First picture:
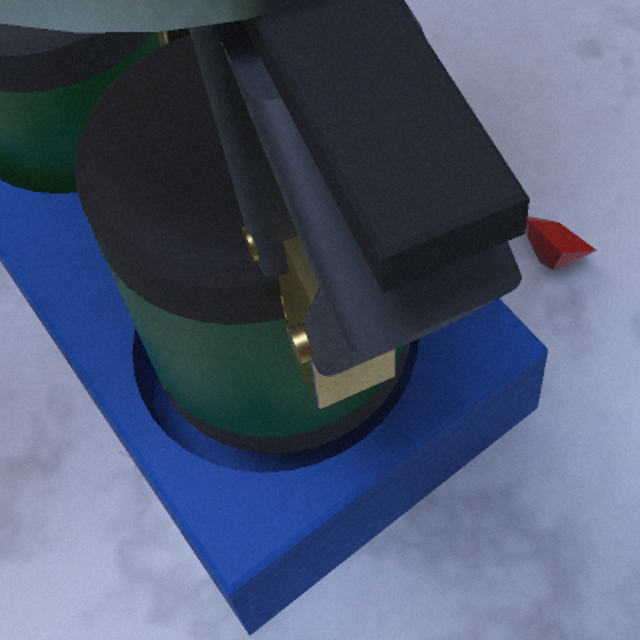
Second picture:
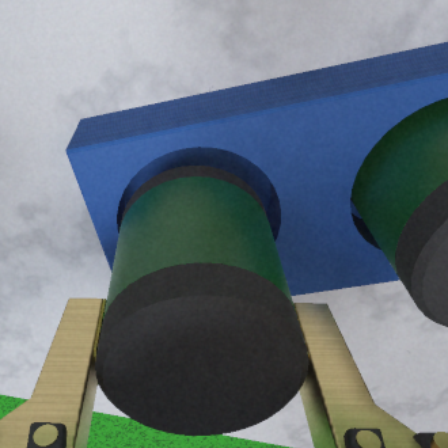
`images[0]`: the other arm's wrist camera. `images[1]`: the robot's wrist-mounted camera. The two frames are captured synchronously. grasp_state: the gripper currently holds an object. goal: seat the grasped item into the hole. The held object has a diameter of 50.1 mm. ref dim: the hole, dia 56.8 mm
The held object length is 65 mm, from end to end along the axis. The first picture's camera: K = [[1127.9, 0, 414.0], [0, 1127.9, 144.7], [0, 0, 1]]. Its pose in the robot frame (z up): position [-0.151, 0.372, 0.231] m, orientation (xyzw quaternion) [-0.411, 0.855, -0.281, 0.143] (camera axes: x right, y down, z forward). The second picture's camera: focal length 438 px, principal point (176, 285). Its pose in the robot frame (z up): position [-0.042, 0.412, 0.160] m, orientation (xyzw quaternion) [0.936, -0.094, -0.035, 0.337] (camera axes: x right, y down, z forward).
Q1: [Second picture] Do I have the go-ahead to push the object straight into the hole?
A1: Yes. It's lined up and straight, so guide it straight in.
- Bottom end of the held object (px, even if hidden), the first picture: (284, 334)
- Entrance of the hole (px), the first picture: (276, 333)
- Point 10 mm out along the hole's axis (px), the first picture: (270, 309)
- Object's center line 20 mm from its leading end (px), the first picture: (272, 284)
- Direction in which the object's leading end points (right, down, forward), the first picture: [0.01, 0.60, 0.80]
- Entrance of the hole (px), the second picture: (198, 226)
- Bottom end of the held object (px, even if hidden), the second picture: (193, 230)
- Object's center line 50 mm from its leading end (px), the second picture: (199, 335)
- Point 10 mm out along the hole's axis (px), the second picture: (199, 242)
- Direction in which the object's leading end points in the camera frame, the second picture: [0.00, -0.64, 0.77]
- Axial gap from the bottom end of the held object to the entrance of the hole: 1 mm
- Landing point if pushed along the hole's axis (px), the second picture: (193, 228)
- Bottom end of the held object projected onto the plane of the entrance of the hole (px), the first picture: (285, 337)
